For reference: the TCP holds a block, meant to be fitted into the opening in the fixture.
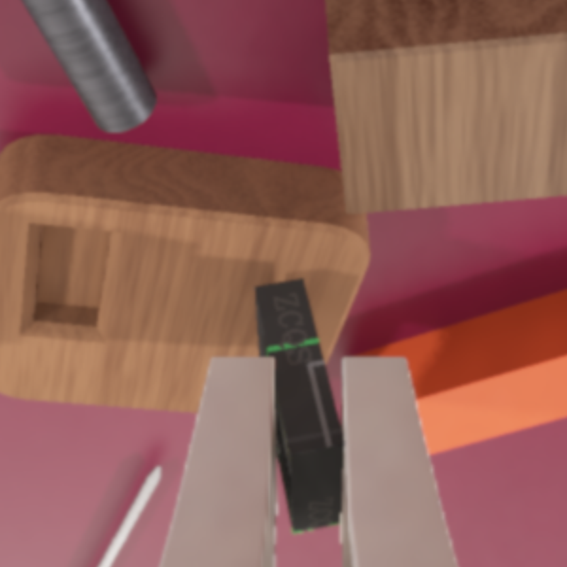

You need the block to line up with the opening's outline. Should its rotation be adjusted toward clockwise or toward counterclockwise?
It should be adjusted toward clockwise.
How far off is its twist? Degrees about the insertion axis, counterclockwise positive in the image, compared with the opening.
+13
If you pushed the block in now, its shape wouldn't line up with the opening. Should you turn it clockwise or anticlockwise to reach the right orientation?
Turn it clockwise.
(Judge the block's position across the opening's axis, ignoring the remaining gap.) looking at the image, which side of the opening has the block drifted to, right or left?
right
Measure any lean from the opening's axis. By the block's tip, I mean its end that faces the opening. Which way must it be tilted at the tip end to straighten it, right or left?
right
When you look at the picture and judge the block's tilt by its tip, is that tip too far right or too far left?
The tip is too far left.
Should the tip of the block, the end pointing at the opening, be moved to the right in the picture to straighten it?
Yes
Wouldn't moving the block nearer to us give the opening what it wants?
Yes
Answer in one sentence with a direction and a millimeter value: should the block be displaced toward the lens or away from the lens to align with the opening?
It should be displaced 3.1 mm toward the lens.
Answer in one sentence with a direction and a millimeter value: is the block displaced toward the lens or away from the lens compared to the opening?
It is displaced 3.1 mm away from the lens.
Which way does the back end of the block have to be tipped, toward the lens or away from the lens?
Away from the lens
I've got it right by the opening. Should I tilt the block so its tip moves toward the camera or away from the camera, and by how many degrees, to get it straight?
Tip toward the camera, 2°
